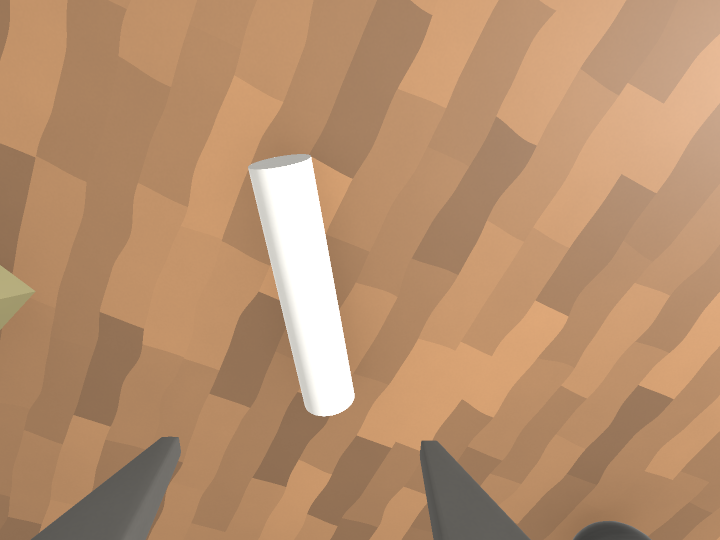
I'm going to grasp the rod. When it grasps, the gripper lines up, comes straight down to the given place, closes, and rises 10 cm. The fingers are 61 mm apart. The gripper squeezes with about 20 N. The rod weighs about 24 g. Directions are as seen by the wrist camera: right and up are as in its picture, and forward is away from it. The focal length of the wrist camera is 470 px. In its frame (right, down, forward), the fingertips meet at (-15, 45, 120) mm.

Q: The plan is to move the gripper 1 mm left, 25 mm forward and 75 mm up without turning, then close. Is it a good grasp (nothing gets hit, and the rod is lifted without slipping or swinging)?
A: Yes.

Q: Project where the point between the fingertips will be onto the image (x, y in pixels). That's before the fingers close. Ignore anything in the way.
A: (309, 172)

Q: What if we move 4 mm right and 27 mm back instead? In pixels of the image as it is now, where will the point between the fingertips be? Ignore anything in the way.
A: (303, 497)

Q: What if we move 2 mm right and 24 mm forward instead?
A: (317, 417)

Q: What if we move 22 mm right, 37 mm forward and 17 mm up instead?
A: (382, 353)
